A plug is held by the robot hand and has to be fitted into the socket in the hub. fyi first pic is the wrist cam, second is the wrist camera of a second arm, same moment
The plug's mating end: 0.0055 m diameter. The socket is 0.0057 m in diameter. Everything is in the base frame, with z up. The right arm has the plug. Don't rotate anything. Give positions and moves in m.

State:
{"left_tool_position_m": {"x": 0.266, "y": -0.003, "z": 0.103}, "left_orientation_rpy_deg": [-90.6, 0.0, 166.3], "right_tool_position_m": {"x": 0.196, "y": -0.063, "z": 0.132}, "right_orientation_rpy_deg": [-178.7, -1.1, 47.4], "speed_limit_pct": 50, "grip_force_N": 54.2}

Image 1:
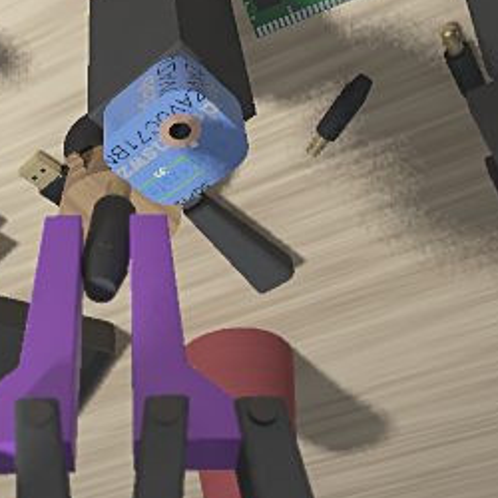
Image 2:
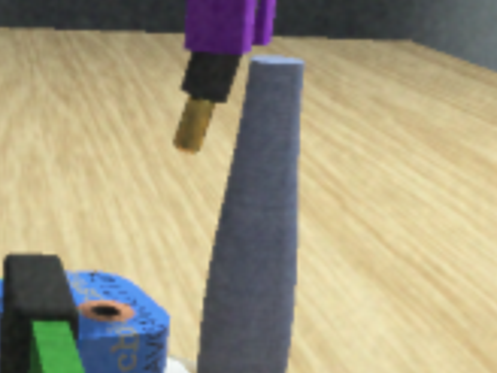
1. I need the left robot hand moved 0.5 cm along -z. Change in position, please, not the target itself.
{"x": 0.000, "y": 0.000, "z": -0.005}
